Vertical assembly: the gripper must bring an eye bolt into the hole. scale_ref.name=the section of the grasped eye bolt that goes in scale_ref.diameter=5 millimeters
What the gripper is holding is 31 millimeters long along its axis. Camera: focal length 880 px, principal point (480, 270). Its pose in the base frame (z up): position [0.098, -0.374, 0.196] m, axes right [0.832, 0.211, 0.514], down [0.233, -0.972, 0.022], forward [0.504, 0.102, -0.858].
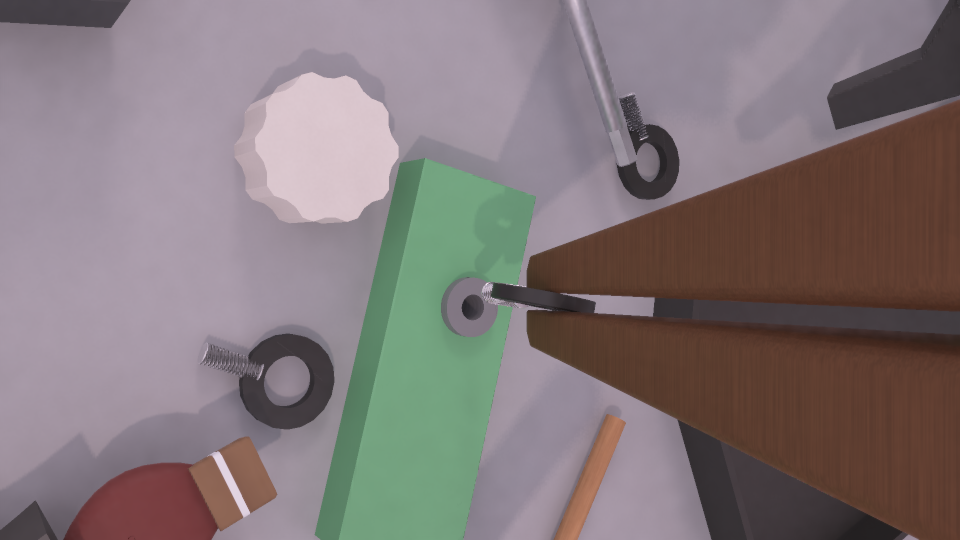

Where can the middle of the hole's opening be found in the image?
(472, 307)

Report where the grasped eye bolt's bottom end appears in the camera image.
(490, 292)

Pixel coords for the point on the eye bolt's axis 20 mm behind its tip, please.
(541, 299)

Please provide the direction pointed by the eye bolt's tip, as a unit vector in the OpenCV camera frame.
[-0.52, -0.05, 0.85]

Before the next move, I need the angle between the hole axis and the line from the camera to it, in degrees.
31

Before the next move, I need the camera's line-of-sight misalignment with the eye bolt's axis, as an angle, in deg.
33

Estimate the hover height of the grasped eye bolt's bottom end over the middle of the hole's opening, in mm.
9

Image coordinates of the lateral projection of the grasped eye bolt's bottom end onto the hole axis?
(494, 309)

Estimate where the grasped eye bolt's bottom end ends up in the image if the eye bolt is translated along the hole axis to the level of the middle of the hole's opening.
(469, 290)

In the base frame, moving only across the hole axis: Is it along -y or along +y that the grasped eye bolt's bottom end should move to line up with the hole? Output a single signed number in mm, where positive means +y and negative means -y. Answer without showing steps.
-4

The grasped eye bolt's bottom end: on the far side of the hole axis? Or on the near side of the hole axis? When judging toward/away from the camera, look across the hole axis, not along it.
Near side

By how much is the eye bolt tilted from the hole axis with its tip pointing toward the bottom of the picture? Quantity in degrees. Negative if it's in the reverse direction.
-2

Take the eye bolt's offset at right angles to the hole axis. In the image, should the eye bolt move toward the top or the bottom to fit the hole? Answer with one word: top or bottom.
bottom

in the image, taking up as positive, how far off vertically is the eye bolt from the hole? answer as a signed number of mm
+4 mm

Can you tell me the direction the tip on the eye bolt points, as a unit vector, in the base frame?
[-0.02, 0.03, -1.00]

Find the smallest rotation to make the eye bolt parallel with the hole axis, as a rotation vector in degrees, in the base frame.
[-2, -1, 0]

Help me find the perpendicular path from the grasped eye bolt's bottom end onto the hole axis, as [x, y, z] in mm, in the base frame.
[1.9, -3.6, 0.0]

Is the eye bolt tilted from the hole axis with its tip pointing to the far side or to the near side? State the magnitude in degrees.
1 degree to the near side

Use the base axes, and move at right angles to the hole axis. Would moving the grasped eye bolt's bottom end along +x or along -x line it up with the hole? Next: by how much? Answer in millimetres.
2 mm +x
